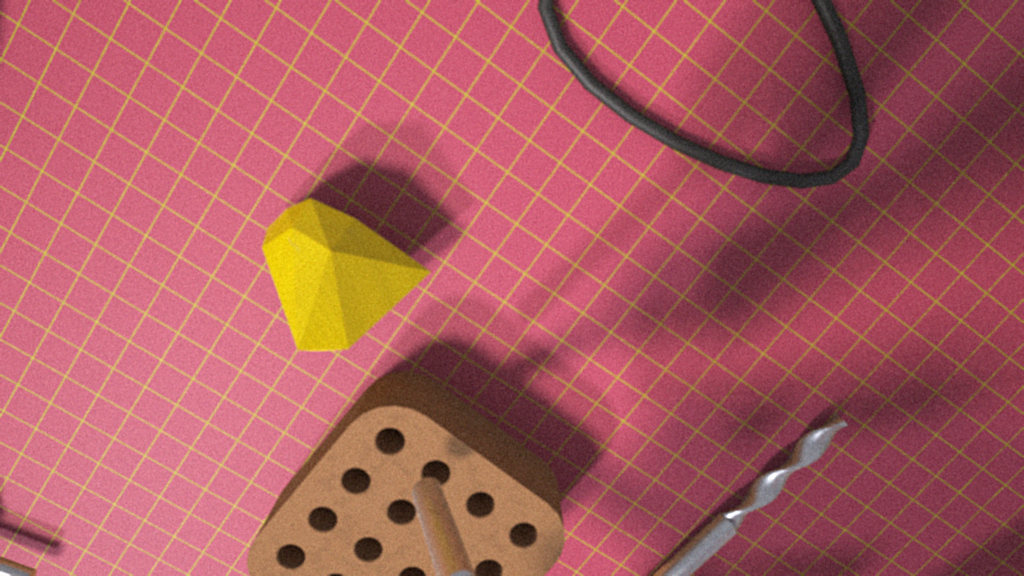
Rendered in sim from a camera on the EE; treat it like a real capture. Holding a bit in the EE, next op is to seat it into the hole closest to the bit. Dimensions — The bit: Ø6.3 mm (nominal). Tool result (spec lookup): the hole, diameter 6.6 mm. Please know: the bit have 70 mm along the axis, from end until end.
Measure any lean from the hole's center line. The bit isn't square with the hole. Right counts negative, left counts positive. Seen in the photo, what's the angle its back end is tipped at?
-16°

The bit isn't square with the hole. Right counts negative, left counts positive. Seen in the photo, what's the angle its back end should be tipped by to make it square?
16°

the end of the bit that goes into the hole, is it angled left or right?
left

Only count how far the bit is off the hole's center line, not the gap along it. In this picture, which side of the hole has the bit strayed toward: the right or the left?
It has strayed toward the left.

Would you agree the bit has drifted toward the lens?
Yes

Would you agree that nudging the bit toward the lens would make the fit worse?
Yes

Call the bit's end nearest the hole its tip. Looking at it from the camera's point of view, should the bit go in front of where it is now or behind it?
behind
